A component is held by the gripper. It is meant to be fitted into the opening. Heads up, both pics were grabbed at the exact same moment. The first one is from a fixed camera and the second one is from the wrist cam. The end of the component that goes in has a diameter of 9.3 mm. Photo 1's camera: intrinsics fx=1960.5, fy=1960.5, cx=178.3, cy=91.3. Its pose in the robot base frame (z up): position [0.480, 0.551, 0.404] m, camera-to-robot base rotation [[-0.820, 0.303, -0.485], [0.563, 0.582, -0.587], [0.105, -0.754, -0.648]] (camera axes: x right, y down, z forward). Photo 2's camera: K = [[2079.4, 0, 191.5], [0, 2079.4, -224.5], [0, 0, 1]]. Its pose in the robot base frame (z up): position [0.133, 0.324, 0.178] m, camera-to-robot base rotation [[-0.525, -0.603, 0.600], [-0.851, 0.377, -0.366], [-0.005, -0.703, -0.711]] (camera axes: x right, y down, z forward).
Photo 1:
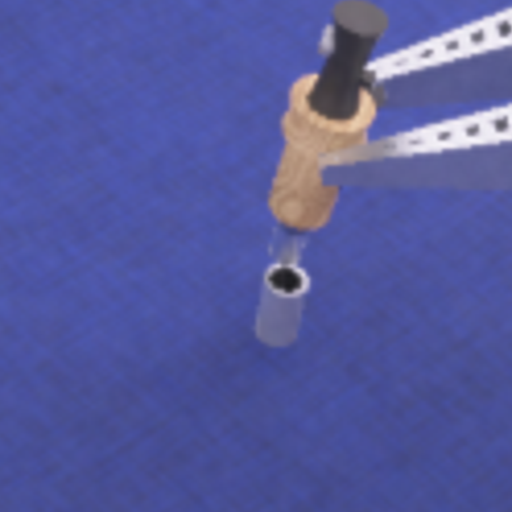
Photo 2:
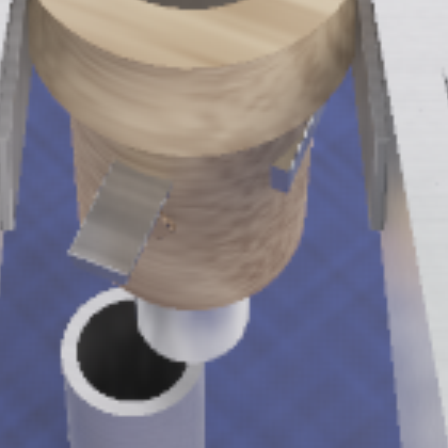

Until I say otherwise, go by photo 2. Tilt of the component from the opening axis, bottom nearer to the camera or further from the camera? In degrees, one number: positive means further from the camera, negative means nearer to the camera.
5
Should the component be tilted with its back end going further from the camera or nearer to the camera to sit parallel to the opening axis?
further
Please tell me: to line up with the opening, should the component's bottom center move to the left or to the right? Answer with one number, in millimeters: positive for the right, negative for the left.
-5
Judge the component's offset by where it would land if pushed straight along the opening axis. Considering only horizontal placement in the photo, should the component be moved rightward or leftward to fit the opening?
It should be moved leftward.
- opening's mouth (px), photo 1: (286, 279)
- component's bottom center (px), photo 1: (284, 254)
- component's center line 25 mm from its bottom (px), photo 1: (305, 188)
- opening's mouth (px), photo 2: (133, 349)
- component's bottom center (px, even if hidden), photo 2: (192, 311)
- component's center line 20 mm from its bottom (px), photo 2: (192, 193)
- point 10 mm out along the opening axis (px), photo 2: (130, 286)
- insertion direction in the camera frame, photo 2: [0.01, 0.70, 0.71]
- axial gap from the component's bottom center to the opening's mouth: 5 mm
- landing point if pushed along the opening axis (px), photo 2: (192, 341)
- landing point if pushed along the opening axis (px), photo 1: (282, 266)
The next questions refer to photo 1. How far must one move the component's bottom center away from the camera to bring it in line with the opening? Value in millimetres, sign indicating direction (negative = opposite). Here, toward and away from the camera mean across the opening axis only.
-5
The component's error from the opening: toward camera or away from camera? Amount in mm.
Away from camera, 5 mm.
